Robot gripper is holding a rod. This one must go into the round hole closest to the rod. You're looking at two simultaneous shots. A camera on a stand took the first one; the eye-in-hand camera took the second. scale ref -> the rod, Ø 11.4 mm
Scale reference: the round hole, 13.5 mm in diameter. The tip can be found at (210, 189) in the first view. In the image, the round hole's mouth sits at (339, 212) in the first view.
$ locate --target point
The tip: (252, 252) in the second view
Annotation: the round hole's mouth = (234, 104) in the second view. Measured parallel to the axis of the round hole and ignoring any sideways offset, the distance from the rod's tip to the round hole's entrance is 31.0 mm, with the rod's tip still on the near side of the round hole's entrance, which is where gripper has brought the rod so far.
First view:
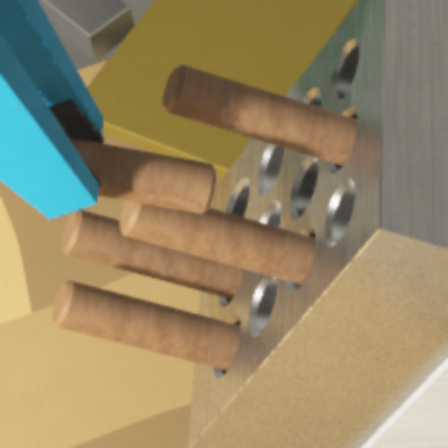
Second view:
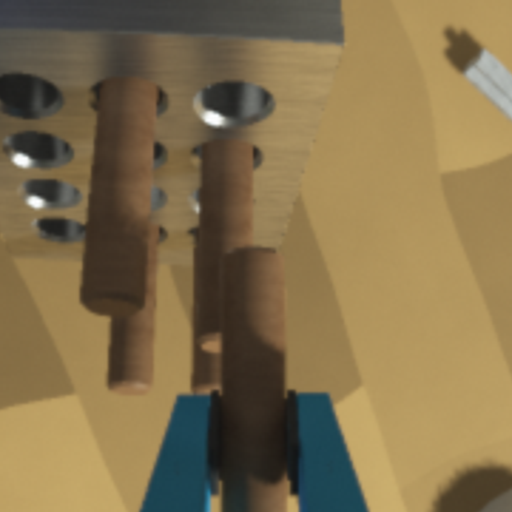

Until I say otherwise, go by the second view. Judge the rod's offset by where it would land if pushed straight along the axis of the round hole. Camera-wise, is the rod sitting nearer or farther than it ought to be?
farther
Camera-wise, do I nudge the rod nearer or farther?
nearer
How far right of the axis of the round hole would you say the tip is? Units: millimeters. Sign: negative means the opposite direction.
3.4
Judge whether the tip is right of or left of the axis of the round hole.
Right
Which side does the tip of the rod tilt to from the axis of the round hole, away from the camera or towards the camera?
Towards
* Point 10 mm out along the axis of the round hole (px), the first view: (299, 200)
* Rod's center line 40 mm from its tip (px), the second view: (253, 480)
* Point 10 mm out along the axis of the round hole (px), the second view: (233, 148)
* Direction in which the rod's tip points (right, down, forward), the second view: [-0.01, -0.95, 0.31]
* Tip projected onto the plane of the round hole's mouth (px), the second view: (251, 107)
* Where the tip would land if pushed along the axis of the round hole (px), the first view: (337, 226)
